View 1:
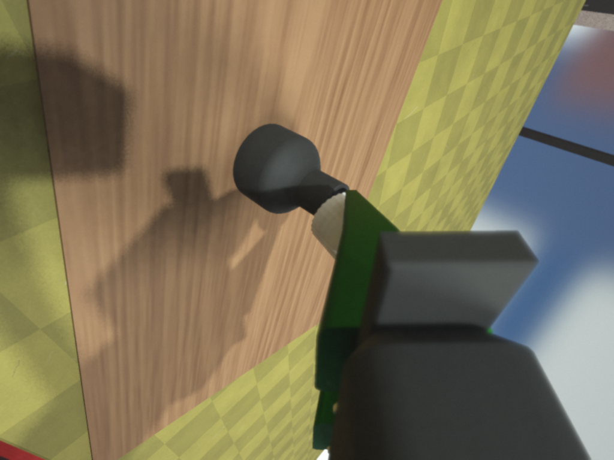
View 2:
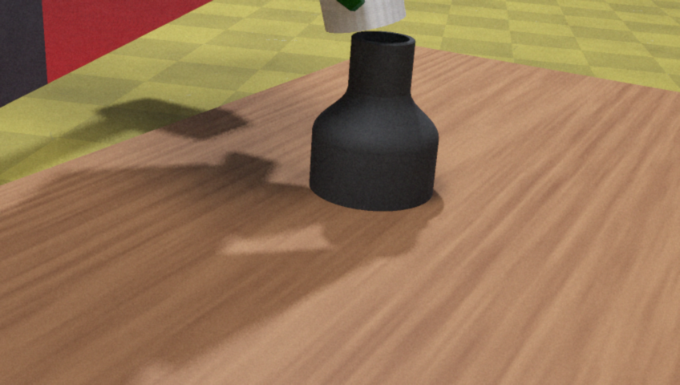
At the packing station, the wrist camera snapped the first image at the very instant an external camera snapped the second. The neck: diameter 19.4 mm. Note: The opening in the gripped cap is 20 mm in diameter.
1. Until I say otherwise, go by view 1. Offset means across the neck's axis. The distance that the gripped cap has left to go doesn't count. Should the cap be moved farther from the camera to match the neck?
Yes

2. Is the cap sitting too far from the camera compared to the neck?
No

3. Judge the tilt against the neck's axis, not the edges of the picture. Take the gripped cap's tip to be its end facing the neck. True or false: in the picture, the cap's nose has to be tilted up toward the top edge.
False

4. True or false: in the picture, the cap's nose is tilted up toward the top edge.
True

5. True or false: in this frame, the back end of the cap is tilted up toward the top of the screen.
False

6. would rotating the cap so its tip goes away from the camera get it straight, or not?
no

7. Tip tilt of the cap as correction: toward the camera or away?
As correction, the tip should be tilted 9° toward the camera.

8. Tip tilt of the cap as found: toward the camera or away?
As found, the tip is tilted 9° away from the camera.

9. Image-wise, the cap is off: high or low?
Low

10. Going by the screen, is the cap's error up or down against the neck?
The error is down on the screen.

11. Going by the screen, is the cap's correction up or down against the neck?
The correction is up on the screen.
